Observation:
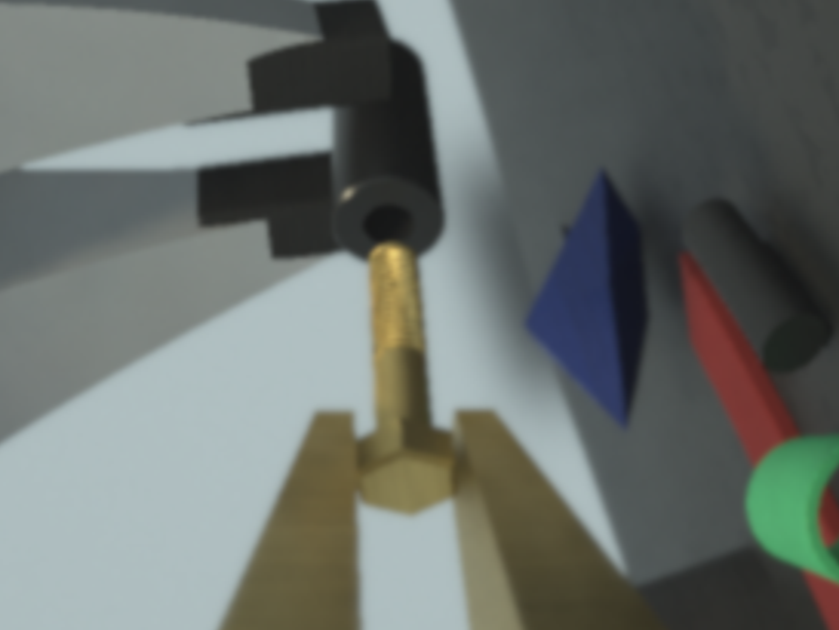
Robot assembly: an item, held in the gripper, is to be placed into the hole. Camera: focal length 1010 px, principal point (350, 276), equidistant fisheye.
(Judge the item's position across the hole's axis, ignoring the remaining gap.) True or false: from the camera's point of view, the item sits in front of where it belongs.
True
